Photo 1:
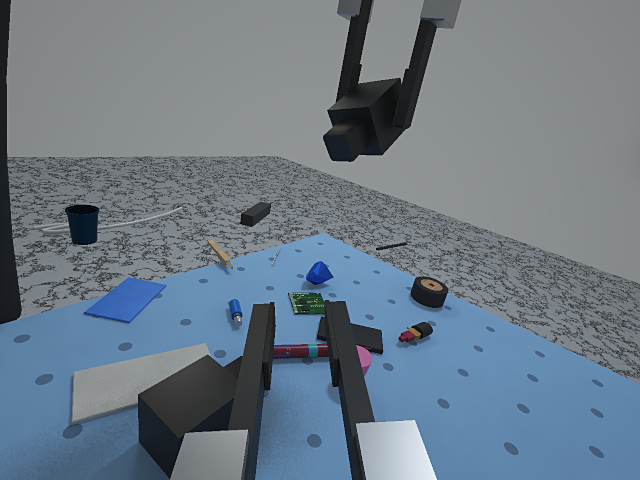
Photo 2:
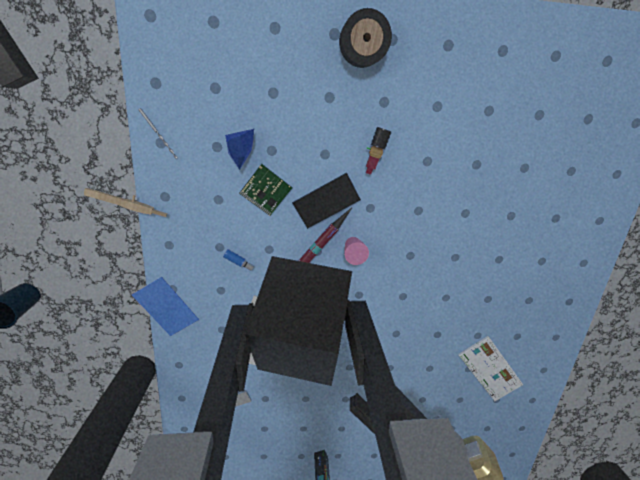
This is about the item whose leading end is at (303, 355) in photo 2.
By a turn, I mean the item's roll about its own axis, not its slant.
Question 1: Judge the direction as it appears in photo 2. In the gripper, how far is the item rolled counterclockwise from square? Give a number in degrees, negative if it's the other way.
-14.6
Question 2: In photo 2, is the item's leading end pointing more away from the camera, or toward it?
Away
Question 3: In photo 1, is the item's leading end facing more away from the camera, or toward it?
Toward
